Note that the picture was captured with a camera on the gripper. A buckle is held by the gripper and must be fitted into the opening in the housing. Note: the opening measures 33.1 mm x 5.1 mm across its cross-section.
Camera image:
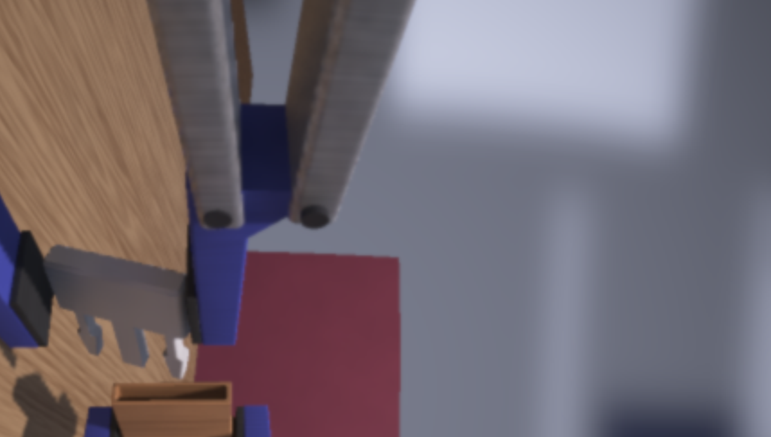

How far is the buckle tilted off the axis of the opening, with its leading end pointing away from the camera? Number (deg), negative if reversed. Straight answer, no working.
0

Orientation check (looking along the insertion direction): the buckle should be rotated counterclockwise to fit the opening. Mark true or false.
True

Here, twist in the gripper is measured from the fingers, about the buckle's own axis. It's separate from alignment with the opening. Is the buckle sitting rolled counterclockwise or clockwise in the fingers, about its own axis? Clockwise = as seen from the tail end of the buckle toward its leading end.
clockwise

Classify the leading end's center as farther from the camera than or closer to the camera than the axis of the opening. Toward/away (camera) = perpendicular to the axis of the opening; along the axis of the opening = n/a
farther

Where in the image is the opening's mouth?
(170,392)

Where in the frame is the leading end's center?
(136,360)

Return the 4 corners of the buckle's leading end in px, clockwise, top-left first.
(94,341), (186,367), (181,379), (88,353)

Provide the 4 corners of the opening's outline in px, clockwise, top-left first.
(116,385), (227,384), (227,400), (114,400)

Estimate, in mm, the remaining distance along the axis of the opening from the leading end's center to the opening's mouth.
11 mm

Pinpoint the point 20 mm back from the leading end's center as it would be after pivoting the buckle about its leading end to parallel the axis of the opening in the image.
(126,318)

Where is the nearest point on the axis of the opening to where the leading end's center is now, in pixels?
(167,373)

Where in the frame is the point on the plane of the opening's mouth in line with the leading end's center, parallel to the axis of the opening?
(141,379)

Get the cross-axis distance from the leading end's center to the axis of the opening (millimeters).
10
